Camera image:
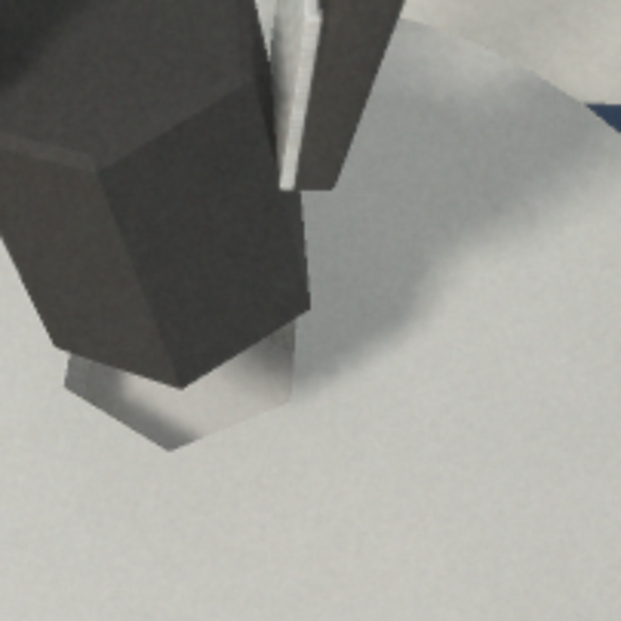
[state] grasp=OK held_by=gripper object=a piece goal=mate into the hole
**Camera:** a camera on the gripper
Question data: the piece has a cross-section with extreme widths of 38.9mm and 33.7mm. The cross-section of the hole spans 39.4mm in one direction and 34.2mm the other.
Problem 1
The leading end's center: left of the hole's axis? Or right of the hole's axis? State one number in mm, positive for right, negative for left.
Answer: +0.6

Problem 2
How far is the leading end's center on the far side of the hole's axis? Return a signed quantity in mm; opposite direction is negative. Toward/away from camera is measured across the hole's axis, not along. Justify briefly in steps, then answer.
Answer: Leading end at [181, 276], hole at [182, 339]
Gap along the axis ≈ 28.8 mm
Pushed straight in, it lands at [190, 389]
Its miss has a component of 50.7 px closer to the camera
Scale that way ≈ 5.56 px/mm
Offset = 50.7 / 5.56 = 9.1 mm
So: -9.1

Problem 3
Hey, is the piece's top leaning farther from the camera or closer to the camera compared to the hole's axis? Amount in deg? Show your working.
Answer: Leading end at [181, 276]
30 mm back along its center line: [124, 115]
If it were straight, that would be at [168, 123]
The difference has a component of 15.0 px farther from the camera
At about 6.41 px/mm, that's 15.0 / 6.41 = 2.3 mm
Its top leans asin(2.3 / 30) = 4° that way, so its leading end points closer to the camera
So: farther, 4°

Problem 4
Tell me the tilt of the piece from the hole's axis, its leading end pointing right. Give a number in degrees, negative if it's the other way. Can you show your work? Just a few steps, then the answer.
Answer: Leading end at [181, 276]
30 mm back along its center line: [124, 115]
If it were straight, that would be at [168, 123]
The difference has a component of 43.7 px left
At about 8.62 px/mm, that's 43.7 / 8.62 = 5.1 mm
Its top leans asin(5.1 / 30) = 10° that way, so its leading end points right
So: +10

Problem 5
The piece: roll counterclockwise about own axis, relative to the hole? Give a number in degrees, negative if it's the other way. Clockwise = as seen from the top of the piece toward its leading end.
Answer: +7

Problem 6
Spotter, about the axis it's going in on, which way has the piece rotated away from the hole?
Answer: Counterclockwise
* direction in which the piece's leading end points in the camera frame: [0.25, 0.59, 0.76]
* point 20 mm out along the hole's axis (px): [175, 261]
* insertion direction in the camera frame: [0.08, 0.55, 0.83]
